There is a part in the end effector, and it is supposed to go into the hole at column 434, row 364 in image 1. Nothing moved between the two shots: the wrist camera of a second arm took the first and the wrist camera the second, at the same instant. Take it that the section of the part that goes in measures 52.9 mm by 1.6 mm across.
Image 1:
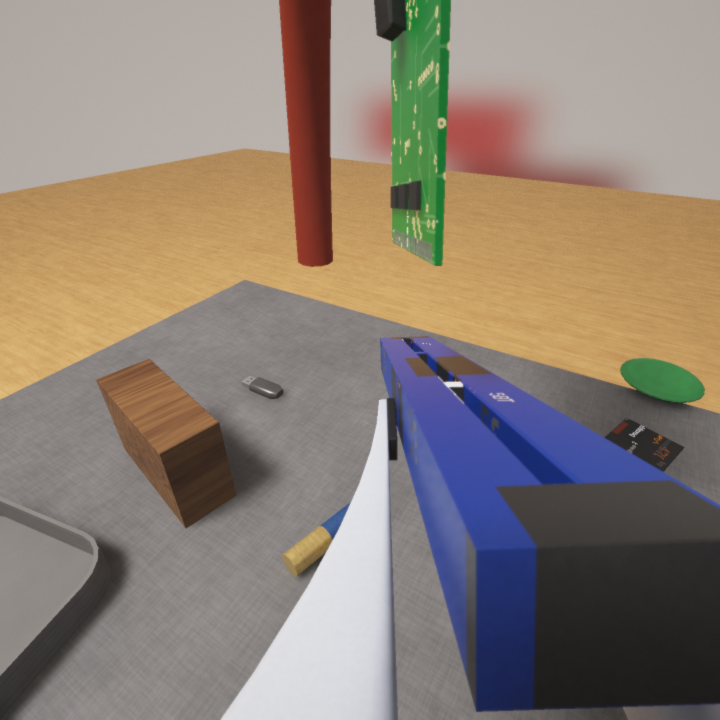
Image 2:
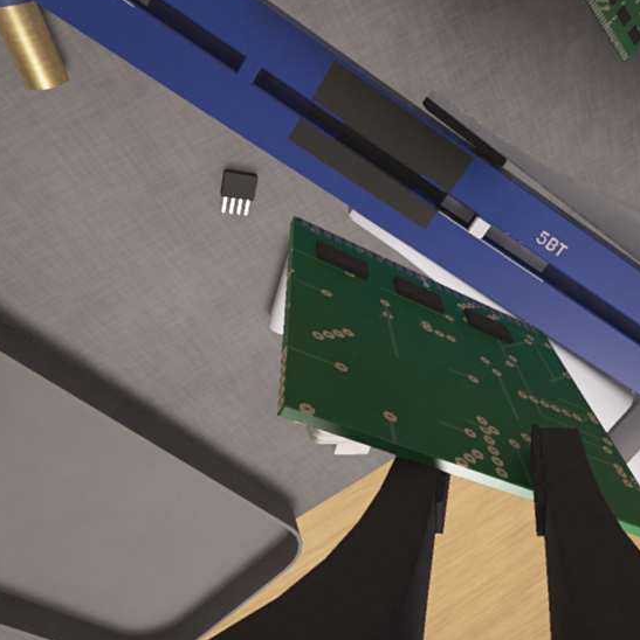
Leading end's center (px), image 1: (411, 251)
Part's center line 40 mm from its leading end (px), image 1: (413, 63)
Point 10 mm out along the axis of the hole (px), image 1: (433, 331)
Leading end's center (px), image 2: (426, 281)
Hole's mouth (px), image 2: (369, 152)
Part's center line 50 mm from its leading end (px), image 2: (485, 440)
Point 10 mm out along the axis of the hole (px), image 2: (364, 158)
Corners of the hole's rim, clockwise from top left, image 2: (260, 67), (478, 215), (468, 229), (251, 82)
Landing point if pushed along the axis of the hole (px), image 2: (430, 239)
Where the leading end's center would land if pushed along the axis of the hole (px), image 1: (414, 378)
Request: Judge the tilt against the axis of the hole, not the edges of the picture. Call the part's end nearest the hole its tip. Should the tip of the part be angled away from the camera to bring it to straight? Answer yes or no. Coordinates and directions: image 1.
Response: no
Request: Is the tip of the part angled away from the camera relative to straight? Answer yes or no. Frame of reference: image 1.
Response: yes
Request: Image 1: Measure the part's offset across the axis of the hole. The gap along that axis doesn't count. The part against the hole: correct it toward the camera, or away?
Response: away
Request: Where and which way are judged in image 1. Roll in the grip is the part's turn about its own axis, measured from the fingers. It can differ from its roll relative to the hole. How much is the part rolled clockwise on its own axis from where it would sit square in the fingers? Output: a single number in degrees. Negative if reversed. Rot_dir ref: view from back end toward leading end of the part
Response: +30.5
